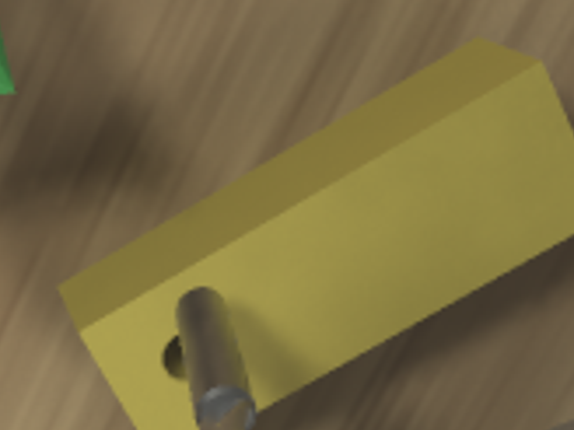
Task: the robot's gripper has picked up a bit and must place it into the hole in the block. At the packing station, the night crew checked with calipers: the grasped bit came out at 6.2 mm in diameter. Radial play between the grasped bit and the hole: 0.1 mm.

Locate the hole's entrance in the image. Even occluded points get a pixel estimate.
(188, 357)
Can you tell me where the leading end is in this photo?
(201, 309)
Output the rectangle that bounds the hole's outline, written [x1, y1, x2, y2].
[163, 333, 213, 380]
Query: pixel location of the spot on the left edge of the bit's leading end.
(180, 309)
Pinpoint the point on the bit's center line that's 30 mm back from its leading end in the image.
(225, 412)
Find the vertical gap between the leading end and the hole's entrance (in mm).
7.5 mm
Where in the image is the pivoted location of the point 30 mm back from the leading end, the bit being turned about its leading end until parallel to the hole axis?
(267, 402)
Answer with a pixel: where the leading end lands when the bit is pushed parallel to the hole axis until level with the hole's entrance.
(187, 291)
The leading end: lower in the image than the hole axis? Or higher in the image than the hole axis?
Higher
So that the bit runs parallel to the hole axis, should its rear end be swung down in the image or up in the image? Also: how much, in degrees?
Up, 2 degrees
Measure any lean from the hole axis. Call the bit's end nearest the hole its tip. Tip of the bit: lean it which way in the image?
Left
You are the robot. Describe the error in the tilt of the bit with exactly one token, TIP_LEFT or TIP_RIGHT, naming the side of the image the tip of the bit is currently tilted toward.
TIP_RIGHT
